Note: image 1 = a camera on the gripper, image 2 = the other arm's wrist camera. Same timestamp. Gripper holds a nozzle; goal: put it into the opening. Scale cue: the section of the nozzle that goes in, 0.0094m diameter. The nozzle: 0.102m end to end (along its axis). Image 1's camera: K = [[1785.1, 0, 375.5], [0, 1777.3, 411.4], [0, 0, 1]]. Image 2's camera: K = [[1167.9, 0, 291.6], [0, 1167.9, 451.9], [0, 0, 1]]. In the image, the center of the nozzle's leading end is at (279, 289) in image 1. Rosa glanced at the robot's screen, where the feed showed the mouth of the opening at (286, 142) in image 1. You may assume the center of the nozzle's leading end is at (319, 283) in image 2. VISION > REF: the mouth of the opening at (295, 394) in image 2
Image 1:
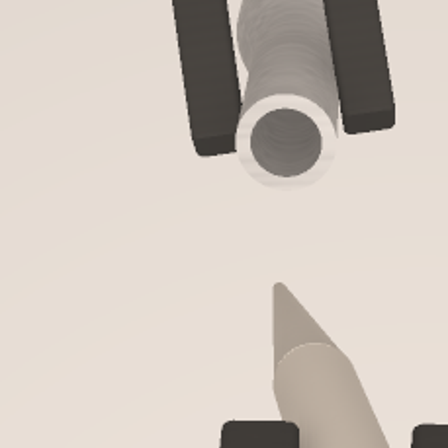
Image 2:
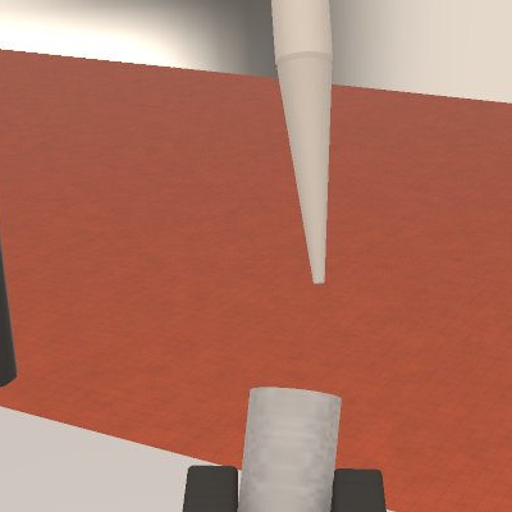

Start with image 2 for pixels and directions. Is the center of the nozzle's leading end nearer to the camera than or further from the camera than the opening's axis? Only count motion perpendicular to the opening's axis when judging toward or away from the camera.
Further
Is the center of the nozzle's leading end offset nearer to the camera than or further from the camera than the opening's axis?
Further
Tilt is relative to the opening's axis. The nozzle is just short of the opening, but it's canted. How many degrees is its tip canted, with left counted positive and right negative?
-10°
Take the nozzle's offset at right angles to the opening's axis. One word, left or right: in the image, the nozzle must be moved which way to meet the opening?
left
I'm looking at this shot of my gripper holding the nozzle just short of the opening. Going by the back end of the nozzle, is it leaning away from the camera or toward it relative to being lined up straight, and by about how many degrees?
Toward the camera, 5°
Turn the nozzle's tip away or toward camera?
toward
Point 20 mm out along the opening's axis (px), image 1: (279, 191)
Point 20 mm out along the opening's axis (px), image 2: (308, 271)
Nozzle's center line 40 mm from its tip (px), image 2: (303, 49)
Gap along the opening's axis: 21.3 mm
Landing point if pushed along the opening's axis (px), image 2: (306, 406)
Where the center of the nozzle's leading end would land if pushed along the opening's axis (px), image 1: (285, 231)
